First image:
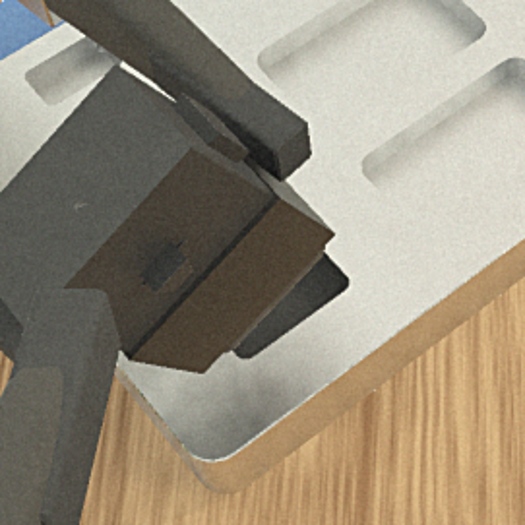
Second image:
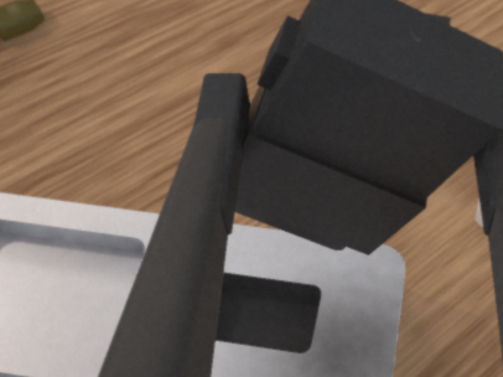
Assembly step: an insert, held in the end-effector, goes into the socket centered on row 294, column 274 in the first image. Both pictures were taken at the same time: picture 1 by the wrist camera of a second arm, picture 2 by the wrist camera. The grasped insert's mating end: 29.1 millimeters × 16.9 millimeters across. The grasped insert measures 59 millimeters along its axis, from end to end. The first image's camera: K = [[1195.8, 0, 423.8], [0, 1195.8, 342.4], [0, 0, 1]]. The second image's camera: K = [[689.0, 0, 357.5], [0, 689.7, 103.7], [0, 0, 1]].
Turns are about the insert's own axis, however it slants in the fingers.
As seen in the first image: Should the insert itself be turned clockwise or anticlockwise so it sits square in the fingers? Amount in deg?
Anticlockwise, 10°

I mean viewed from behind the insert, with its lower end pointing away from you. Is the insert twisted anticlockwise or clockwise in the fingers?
Clockwise

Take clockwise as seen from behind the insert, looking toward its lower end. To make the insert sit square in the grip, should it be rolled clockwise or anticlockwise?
Anticlockwise
